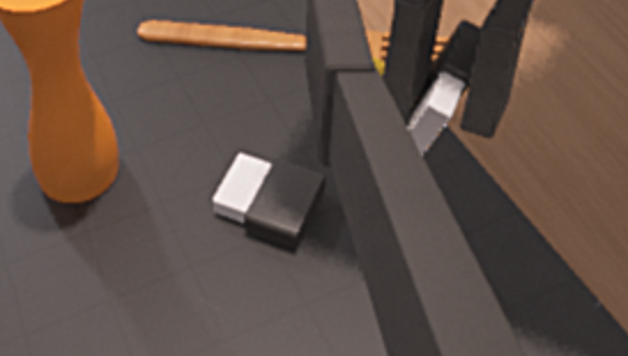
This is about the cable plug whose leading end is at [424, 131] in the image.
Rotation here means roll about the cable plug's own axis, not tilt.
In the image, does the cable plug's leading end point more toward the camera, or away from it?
toward
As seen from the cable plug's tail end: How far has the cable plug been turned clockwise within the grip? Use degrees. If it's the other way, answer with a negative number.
-18
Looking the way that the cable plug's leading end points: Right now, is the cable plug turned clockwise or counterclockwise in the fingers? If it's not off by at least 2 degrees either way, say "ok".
counterclockwise
